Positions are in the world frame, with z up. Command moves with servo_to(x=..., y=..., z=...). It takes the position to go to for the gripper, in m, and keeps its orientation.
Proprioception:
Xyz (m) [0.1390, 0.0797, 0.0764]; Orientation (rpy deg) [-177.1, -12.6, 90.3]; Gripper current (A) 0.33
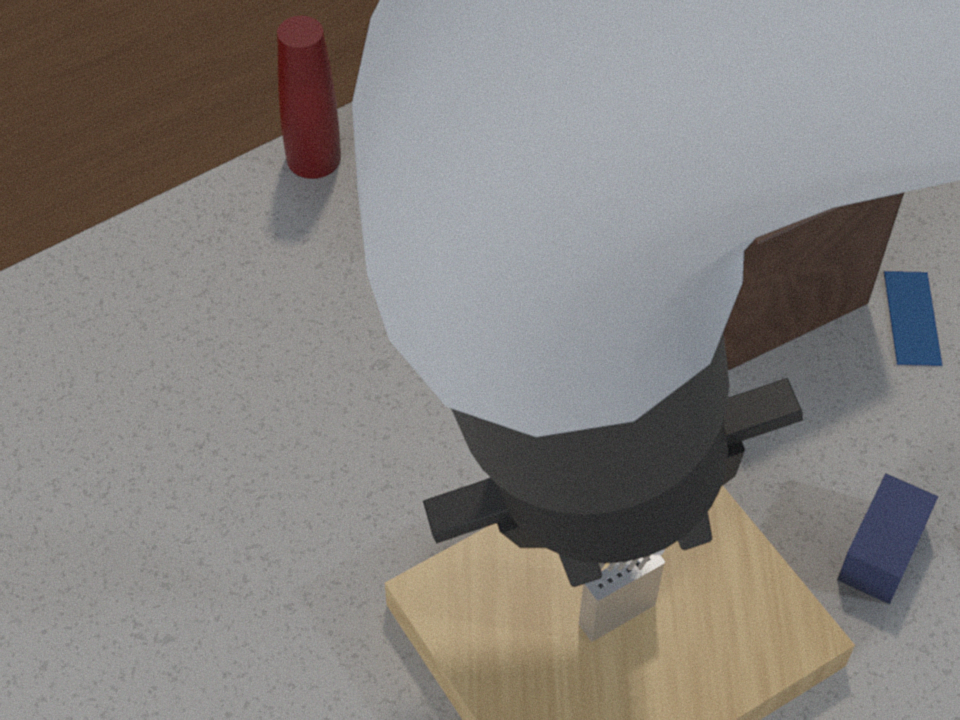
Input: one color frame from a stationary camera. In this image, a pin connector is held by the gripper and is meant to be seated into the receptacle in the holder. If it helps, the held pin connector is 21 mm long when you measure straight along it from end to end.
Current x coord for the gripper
0.1390 m

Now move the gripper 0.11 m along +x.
servo_to(x=0.2490, y=0.0797, z=0.0764)

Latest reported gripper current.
0.33 A
